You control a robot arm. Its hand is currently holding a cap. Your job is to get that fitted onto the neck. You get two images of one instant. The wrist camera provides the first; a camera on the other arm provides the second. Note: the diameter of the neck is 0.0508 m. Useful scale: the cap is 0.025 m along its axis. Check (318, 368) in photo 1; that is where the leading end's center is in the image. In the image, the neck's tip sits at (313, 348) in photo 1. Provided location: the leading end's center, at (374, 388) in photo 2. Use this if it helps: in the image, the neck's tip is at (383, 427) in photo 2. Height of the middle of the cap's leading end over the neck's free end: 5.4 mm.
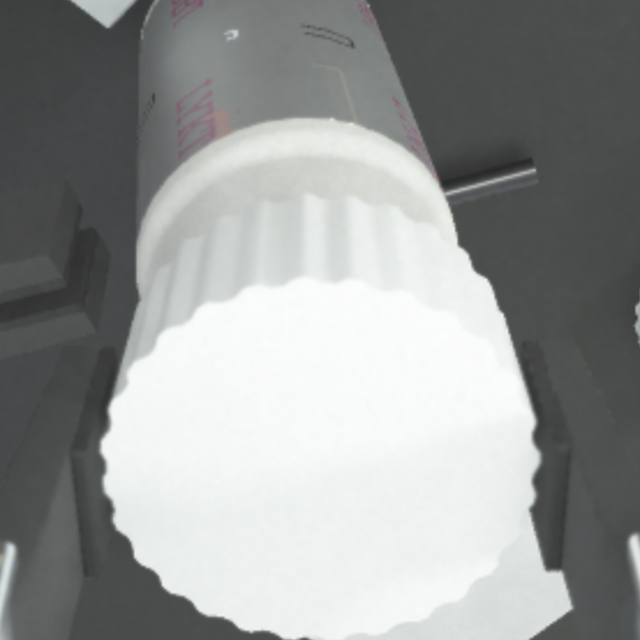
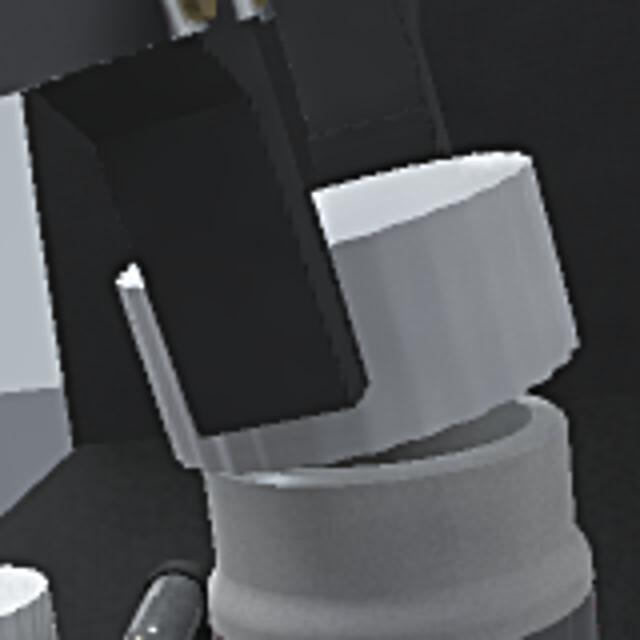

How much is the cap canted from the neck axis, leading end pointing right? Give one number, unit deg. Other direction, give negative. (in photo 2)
+10
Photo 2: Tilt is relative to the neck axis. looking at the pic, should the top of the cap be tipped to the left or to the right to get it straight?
right
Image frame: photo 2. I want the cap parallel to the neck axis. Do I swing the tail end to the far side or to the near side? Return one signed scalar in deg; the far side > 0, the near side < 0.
+4
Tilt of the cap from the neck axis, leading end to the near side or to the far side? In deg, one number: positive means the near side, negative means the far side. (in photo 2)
-4
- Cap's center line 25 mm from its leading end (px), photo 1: (320, 471)
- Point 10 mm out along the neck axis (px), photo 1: (321, 391)
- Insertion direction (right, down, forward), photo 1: [-0.11, -0.52, 0.85]
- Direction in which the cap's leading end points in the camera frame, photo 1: [0.00, -0.39, 0.92]
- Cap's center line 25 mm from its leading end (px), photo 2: (322, 216)
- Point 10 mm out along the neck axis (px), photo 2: (375, 356)
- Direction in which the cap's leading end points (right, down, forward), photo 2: [0.29, 0.91, 0.30]
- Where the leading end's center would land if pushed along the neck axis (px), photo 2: (378, 427)
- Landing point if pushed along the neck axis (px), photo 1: (314, 345)
